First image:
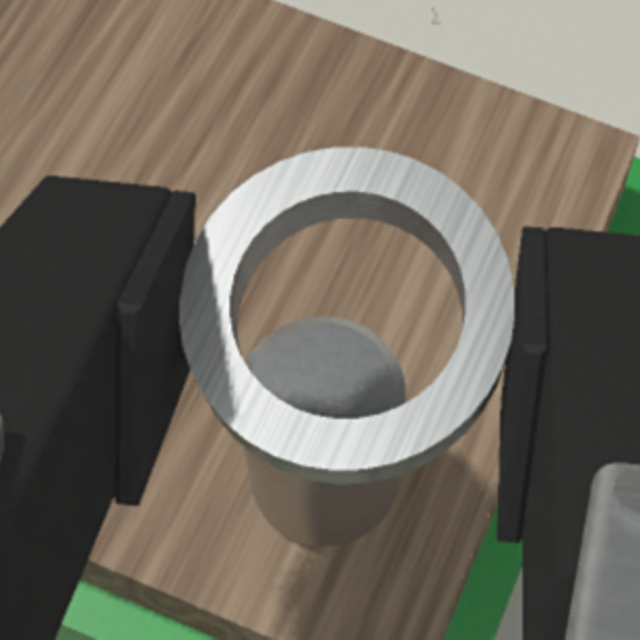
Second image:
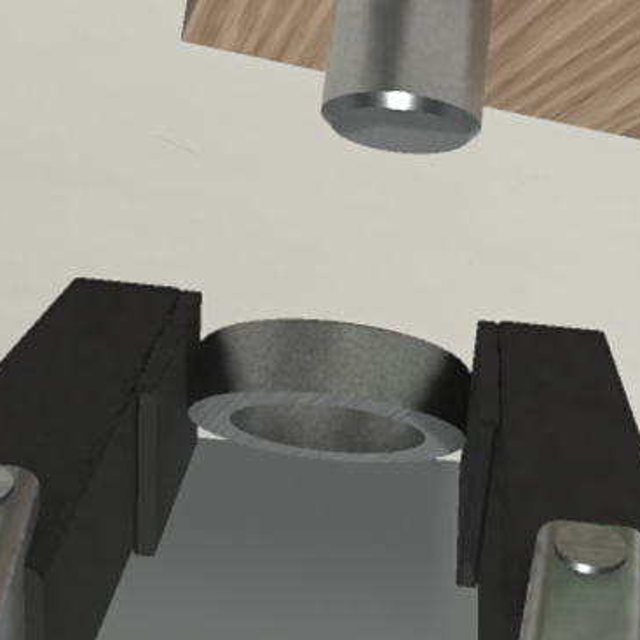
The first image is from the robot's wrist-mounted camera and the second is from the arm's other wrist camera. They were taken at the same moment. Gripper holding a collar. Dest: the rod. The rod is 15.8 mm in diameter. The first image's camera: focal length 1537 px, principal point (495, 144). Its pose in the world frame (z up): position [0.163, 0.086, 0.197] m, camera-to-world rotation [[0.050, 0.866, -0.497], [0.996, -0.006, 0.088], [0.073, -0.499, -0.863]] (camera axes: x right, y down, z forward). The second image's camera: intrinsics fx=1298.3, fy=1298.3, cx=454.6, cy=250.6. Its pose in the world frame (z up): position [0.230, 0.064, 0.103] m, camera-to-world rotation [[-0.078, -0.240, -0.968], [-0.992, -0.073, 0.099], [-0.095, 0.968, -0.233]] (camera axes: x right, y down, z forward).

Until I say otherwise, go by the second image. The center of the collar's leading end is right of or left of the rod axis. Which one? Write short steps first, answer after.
Leading end at (335, 362), rod at (399, 131)
Gap along the axis ≈ 23.5 mm
Pushed straight on, it lands at (364, 117)
Its miss has a component of 36.5 px left
Scale that way ≈ 10.44 px/mm
Offset = 36.5 / 10.44 = 3.5 mm
So: Left
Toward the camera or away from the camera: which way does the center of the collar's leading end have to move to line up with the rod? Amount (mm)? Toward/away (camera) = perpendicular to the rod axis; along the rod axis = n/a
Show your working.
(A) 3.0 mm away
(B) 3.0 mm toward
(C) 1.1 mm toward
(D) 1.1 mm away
The second image: leading end at (335, 362), rod at (399, 131)
The first image: leading end at (350, 324), rod at (320, 390)
Let g be the gap along the axis, d the offset away from the second image's camera, and s the offset to the right in the second image
s ≈ -3.5 mm
In the second image it looks 21.3 mm out along the axis: 0.95 g + 0.32 d = 21.3
In the first image it looks 4.9 mm out along the axis: 0.36 g + 0.91 d + 0.22 s = 4.9
Solving: g = 23.4 mm, d = -3.0 mm
So: A
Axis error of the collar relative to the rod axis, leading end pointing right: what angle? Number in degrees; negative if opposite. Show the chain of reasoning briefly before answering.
Leading end at (335, 362)
10 mm back along its center line: (322, 471)
If it were straight, that would be at (322, 473)
The difference has a component of 0.1 px left
At about 11.37 px/mm, that's 0.1 / 11.37 = 0.0 mm
Its back end leans asin(0.0 / 10) = 0° that way
So: 0
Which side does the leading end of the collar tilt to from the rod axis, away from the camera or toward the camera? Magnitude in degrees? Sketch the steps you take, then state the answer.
If it were straight, the collar would be seen about 82° from end-on
It's seen about 74° from end-on
Its back end leans 82 - 74 = 8° toward the camera, so its leading end points away from the camera
So: Away, 8°
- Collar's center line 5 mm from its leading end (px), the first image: (348, 306)
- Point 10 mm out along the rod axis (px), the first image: (317, 348)
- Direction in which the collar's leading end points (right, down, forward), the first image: [-0.06, 0.37, 0.93]
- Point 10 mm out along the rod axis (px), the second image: (388, 230)
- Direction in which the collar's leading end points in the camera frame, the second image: [0.08, -0.93, 0.37]
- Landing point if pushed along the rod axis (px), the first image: (352, 427)
